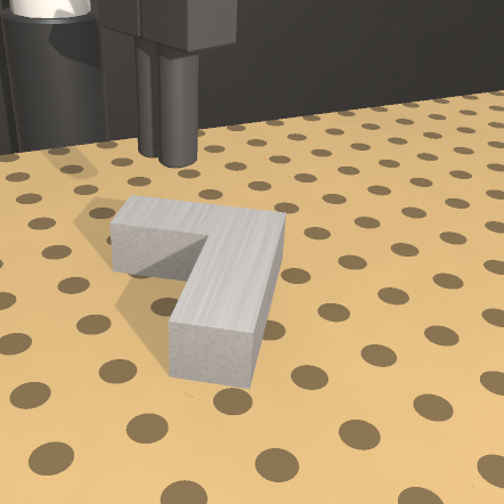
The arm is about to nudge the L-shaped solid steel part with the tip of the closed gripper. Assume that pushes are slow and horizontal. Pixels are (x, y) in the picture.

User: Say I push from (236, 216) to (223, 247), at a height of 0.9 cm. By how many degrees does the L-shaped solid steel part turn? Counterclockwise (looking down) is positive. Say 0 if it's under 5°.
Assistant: 0
